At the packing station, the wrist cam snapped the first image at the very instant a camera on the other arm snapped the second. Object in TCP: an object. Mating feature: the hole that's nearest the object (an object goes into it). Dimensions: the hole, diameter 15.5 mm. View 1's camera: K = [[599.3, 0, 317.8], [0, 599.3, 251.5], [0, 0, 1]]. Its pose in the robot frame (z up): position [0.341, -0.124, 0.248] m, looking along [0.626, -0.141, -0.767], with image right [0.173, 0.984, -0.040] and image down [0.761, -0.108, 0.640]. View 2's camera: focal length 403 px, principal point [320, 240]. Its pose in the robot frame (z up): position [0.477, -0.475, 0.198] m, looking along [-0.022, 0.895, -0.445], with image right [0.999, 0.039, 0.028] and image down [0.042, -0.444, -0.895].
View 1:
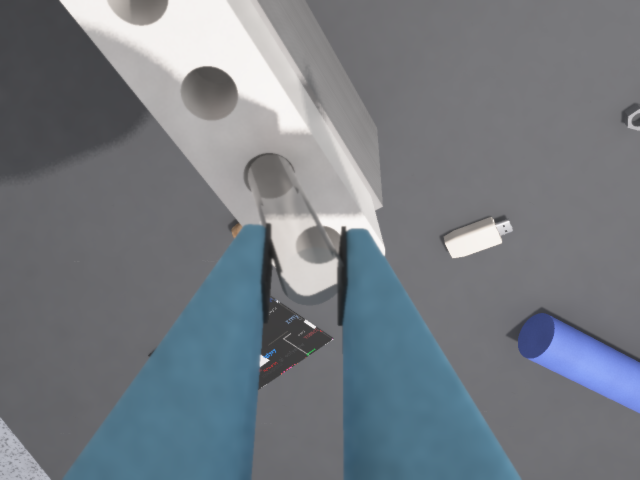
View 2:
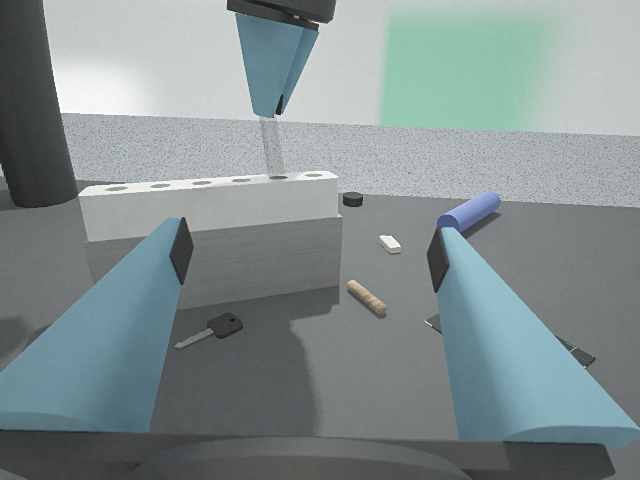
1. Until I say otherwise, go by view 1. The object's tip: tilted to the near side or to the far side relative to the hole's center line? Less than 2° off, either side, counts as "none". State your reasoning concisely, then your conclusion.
Tip at [270, 175]
50 mm back along its center line: [301, 248]
If it were straight, that would be at [270, 282]
The difference has a component of 30.1 px to the near side
At about 3.52 px/mm, that's 30.1 / 3.52 = 8.6 mm
Its tail end leans asin(8.6 / 50) = 10° that way, so its tip points to the far side
So: Far side
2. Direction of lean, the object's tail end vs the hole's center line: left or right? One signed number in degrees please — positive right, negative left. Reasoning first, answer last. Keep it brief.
Tip at [270, 175]
50 mm back along its center line: [301, 248]
If it were straight, that would be at [270, 282]
The difference has a component of 30.3 px right
At about 4.44 px/mm, that's 30.3 / 4.44 = 6.8 mm
Its tail end leans asin(6.8 / 50) = 8° that way, so its tip points left
So: 8
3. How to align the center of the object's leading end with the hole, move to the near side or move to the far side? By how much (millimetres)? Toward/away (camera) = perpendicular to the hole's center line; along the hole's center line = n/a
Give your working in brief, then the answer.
View 1: tip at [270, 175], hole at [269, 176]
View 2: tip at [276, 175], hole at [278, 177]
Let g be the gap along the axis, d the offset away from view 1's camera, and s the offset to the right in view 1
s ≈ 0.2 mm
In view 1 it looks -0.4 mm out along the axis: 0.49 g + 0.87 d = -0.4
In view 2 it looks 1.6 mm out along the axis: 0.98 g - 0.07 d + 0.18 s = 1.6
Solving: g = 1.5 mm, d = -1.3 mm
So: Far side, 1.3 mm
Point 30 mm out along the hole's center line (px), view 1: [269, 233]
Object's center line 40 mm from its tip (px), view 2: [269, 125]
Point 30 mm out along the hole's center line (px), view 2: [276, 139]
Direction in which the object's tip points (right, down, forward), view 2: [0.14, 0.98, 0.17]
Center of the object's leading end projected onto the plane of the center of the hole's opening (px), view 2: [277, 177]
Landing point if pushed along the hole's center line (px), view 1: [270, 172]
